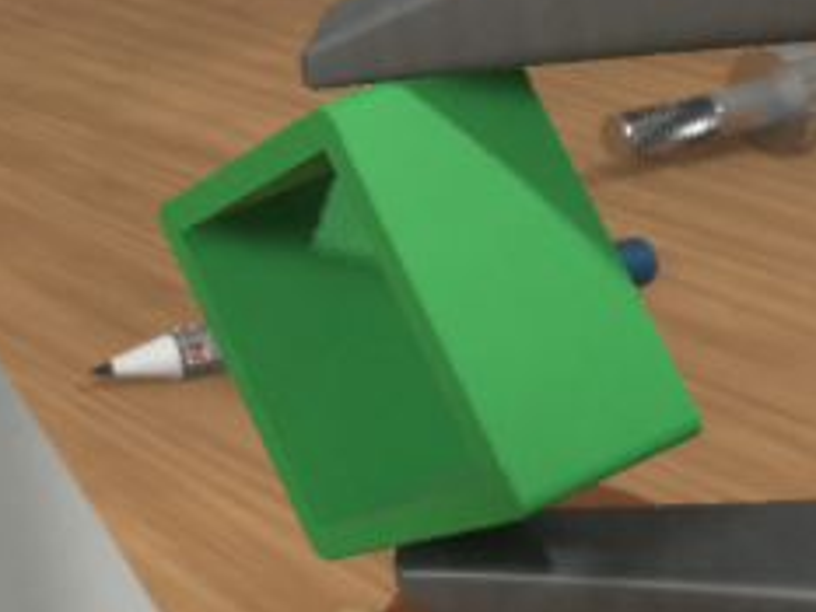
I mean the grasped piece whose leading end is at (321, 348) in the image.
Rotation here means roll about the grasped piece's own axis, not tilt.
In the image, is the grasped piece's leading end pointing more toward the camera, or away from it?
toward

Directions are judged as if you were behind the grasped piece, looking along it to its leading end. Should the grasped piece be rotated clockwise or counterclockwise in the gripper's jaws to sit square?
counterclockwise
